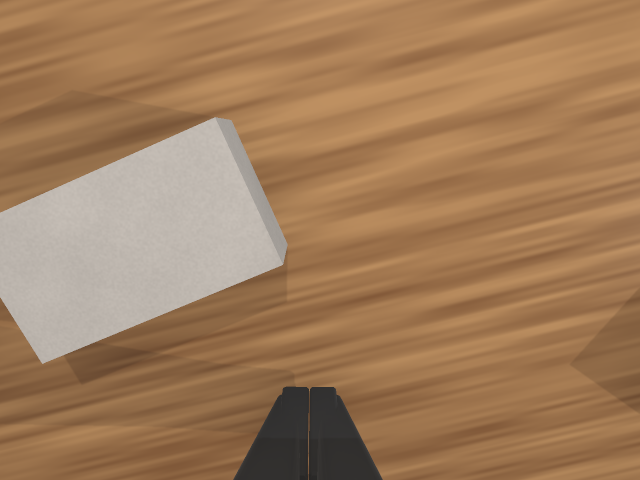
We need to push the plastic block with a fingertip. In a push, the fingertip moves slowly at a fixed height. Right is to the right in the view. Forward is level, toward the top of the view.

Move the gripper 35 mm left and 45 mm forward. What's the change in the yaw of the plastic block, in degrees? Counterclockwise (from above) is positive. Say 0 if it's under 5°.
0
